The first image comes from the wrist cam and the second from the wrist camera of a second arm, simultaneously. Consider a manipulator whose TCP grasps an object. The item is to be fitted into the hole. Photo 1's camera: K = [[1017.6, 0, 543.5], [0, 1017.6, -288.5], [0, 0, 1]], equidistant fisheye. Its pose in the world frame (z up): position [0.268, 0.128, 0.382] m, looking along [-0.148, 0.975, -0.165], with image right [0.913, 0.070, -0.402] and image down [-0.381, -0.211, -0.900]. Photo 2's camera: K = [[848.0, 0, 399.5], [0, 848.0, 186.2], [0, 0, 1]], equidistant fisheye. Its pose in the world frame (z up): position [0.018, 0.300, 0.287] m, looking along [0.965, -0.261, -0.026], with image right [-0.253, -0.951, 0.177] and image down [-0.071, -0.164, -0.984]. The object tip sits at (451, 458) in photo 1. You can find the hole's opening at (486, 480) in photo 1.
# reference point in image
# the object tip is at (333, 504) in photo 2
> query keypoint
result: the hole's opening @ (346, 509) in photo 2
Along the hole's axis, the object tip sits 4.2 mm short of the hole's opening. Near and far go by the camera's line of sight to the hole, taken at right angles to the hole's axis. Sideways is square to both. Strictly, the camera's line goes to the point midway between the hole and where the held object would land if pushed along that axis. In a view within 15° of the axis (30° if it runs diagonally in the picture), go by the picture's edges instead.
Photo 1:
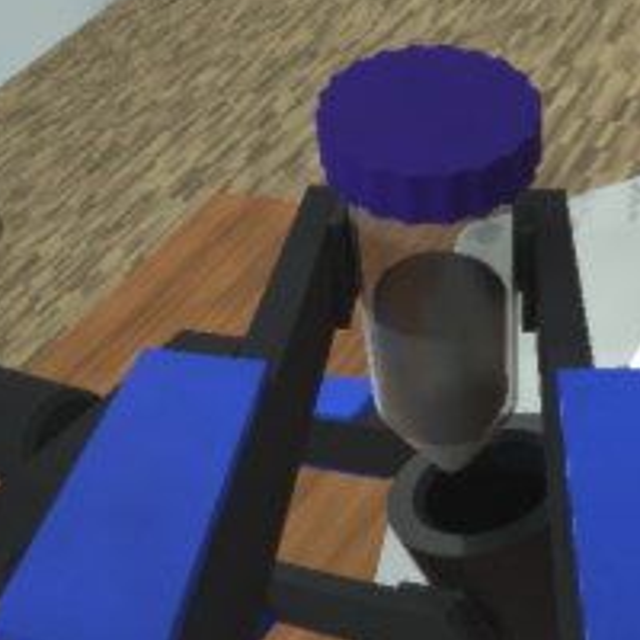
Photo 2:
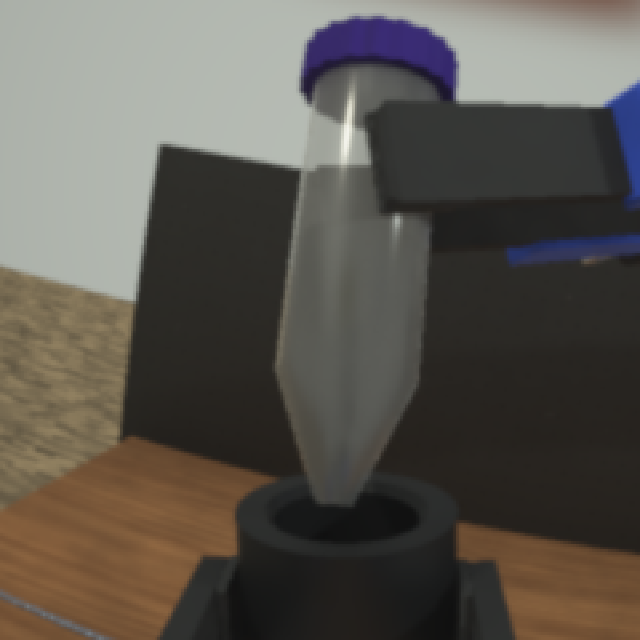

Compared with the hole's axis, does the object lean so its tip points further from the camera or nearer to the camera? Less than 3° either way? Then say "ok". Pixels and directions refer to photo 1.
further

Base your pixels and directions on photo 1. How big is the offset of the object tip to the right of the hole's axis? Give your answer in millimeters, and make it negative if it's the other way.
-4.1

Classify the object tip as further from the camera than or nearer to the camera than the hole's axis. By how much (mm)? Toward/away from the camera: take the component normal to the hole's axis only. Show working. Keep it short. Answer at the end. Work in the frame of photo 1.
Photo 1: tip at (451, 458), hole at (486, 480)
Photo 2: tip at (333, 504), hole at (346, 509)
Let g be the gap along the axis, d the offset away from photo 1's camera, and s the offset to the right in photo 1
s ≈ -4.1 mm
In photo 1 it looks 7.6 mm out along the axis: 0.78 g + 0.63 d + 0.01 s = 7.6
In photo 2 it looks 0.9 mm out along the axis: 0.92 g - 0.26 d + 0.3 s = 0.9
Solving: g = 4.3 mm, d = 6.9 mm
=> 6.9 mm further

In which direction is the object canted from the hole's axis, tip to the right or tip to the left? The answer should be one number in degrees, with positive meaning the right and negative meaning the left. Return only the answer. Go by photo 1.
-13
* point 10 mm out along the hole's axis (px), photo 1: (468, 448)
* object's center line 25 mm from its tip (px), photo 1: (446, 391)
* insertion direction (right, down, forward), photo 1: [0.34, 0.94, 0.00]
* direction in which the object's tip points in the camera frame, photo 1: [-0.02, 0.97, 0.24]
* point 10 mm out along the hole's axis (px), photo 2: (345, 463)
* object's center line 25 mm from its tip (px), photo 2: (346, 379)
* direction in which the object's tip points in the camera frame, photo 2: [-0.09, 0.92, -0.39]
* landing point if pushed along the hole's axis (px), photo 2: (334, 524)
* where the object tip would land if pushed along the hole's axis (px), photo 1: (459, 471)

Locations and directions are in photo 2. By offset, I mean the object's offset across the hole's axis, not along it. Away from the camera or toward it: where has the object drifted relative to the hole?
Toward it

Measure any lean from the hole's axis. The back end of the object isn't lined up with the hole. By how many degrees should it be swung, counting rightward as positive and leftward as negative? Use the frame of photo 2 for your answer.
-7°

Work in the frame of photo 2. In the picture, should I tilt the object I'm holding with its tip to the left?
No

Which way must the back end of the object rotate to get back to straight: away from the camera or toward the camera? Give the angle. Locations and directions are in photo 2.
Toward the camera, 24°

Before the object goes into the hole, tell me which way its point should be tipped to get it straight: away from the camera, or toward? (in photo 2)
Away
